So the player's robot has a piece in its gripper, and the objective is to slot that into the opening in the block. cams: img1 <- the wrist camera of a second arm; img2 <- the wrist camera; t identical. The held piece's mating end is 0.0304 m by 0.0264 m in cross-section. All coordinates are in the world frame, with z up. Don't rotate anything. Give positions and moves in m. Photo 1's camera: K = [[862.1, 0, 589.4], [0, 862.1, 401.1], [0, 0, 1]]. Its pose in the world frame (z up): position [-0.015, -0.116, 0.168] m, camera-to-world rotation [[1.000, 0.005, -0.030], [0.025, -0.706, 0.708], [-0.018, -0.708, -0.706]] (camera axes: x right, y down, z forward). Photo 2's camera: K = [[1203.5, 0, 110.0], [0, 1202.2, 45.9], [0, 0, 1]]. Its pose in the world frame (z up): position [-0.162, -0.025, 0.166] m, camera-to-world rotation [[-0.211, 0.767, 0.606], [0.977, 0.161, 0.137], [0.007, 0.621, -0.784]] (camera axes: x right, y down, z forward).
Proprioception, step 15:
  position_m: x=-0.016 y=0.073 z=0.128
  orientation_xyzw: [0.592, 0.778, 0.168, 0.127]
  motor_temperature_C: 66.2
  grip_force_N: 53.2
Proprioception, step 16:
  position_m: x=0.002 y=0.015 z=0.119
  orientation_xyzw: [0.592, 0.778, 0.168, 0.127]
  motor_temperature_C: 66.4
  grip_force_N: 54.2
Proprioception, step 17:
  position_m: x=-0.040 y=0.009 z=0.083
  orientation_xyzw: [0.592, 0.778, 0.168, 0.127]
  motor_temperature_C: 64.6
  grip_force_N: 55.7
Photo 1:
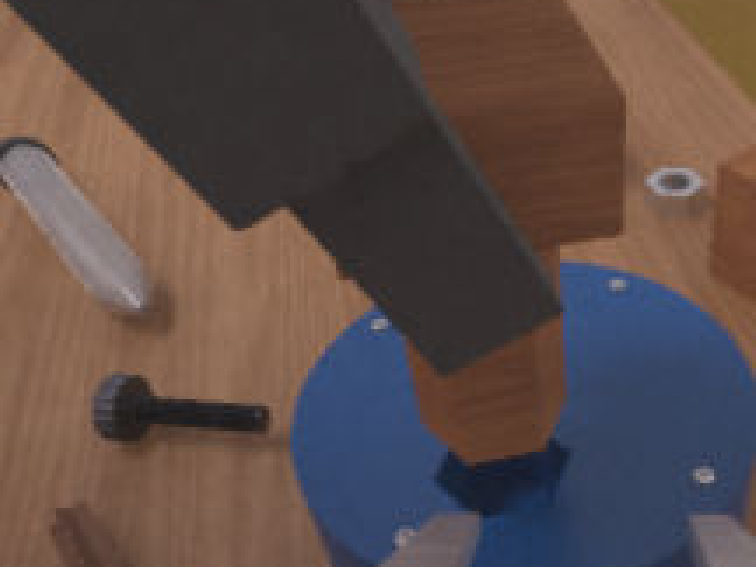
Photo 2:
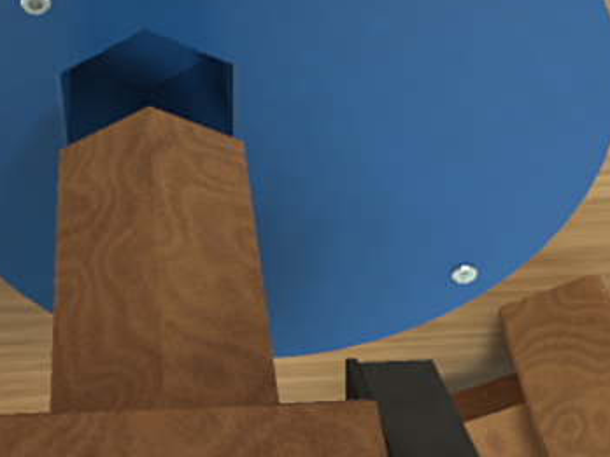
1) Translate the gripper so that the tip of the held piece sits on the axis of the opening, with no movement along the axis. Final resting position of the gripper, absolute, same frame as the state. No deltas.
x=-0.040 y=0.009 z=0.083
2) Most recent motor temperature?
64.6 C
